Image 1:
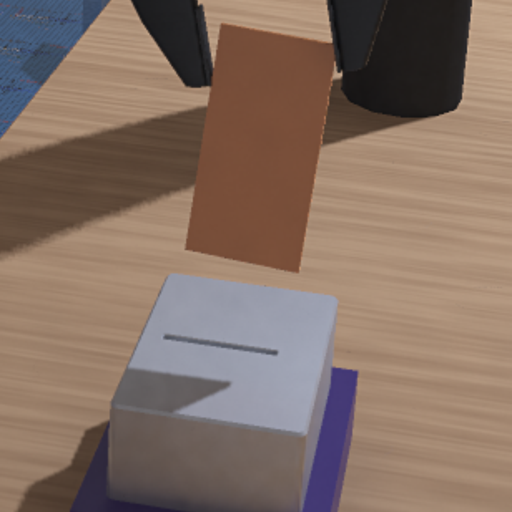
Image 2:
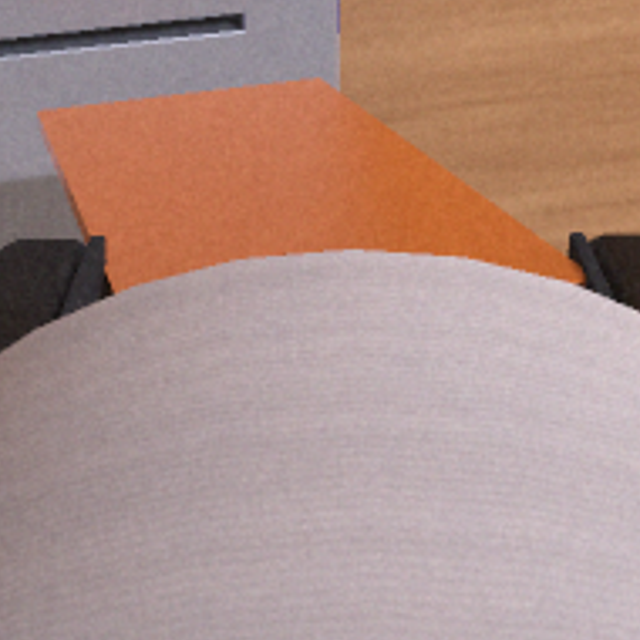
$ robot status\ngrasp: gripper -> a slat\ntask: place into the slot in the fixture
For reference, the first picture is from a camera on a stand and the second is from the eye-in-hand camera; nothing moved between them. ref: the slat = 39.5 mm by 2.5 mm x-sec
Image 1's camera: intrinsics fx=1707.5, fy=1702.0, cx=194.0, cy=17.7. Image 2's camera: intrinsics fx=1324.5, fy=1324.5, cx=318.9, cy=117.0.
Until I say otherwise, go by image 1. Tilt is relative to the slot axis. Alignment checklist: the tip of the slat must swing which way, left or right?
right
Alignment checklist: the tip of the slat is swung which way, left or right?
left
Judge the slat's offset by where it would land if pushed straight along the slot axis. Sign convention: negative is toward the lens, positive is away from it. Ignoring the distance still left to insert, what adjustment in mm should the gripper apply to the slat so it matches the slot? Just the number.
-2
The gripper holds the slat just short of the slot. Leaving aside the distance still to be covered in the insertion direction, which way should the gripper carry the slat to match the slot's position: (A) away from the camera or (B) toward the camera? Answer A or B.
B
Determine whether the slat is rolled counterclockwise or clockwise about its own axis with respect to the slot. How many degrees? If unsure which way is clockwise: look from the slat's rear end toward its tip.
Clockwise, 1 degree
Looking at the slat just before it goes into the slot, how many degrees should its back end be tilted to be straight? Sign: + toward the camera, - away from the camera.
+10°
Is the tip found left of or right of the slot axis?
Right
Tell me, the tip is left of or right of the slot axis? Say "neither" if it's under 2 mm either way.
Right
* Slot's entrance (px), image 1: [219, 344]
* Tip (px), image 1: [241, 260]
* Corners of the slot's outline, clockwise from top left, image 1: [164, 334], [277, 350], [276, 355], [162, 338]
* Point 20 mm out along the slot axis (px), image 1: [223, 293]
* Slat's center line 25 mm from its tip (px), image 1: [253, 190]
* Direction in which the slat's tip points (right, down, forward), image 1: [-0.15, 0.97, 0.17]
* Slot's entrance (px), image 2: [120, 36]
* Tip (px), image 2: [183, 102]
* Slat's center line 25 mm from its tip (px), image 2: [225, 151]
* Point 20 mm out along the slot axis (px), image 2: [135, 87]
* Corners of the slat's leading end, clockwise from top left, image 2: [36, 110], [319, 77], [320, 94], [38, 128]
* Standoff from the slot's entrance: 32 mm
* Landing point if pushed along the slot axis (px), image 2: [151, 18]
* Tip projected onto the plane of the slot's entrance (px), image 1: [236, 343]
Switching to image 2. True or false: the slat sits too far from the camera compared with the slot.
False
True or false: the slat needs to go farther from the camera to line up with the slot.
True
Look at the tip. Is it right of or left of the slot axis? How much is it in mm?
Right, 6 mm
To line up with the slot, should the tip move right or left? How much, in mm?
Left, 6 mm
